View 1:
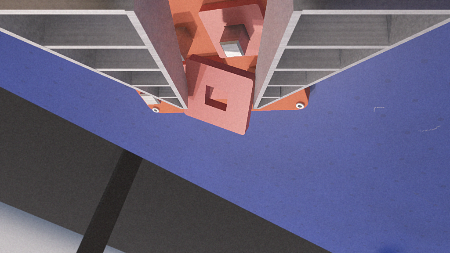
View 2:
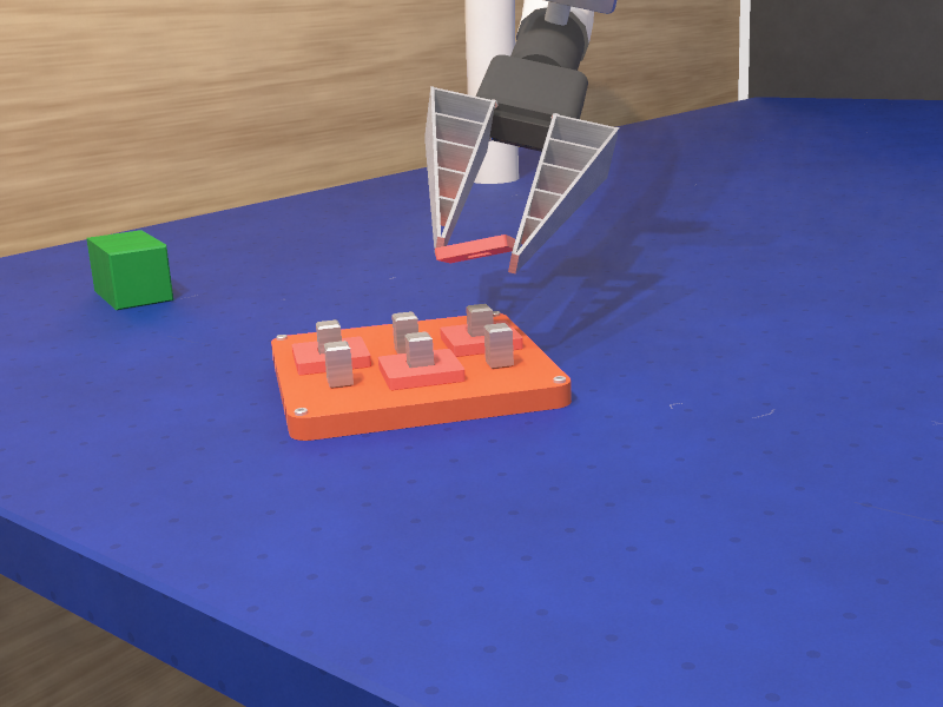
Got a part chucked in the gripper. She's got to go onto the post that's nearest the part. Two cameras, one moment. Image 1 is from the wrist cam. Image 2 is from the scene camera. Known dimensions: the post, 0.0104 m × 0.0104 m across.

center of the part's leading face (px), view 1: (220, 92)
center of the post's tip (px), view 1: (231, 50)
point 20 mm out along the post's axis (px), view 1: (221, 79)
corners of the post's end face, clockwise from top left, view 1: (221, 45), (236, 43), (241, 55), (226, 56)
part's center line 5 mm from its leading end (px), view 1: (216, 97)
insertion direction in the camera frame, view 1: [0.25, -0.81, 0.54]
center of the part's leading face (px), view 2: (477, 255)
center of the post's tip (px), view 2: (479, 306)
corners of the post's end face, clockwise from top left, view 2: (468, 305), (485, 303), (490, 307), (472, 309)
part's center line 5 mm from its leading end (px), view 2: (475, 244)
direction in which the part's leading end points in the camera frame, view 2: [0.18, 0.98, 0.01]
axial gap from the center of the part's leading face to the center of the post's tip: 25.3 mm
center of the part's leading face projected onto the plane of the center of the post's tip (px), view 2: (480, 308)
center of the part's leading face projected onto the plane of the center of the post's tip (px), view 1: (233, 54)
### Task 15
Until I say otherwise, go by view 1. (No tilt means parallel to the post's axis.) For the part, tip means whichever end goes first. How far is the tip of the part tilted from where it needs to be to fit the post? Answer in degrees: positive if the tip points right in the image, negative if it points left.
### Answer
+12.8°
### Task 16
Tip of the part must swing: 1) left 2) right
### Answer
1
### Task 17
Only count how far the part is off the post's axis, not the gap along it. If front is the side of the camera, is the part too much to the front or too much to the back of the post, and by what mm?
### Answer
Too much to the back, 2.7 mm.
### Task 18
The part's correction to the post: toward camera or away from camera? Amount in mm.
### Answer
Toward camera, 2.7 mm.
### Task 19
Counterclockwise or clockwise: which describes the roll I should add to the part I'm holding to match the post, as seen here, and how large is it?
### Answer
Counterclockwise, 21.0°.
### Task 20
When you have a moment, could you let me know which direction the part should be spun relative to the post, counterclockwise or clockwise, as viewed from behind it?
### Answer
Counterclockwise
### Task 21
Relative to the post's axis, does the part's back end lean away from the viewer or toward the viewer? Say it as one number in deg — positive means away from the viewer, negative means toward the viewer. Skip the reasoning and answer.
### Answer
-13.4
